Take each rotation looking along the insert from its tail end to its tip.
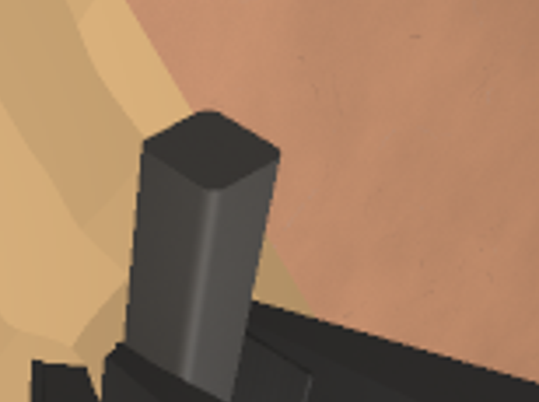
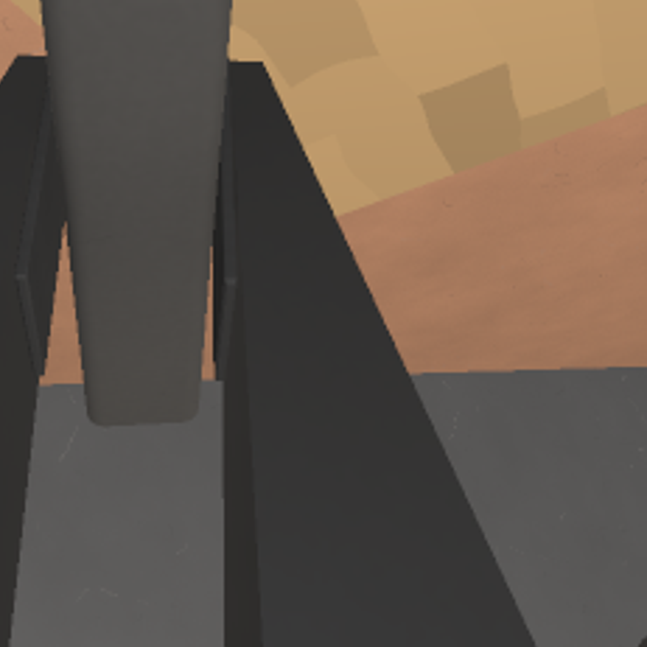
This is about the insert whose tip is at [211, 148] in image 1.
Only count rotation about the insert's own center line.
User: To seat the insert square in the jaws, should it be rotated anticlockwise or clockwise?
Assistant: clockwise

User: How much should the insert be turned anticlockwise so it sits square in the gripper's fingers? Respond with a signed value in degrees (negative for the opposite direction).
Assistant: -5
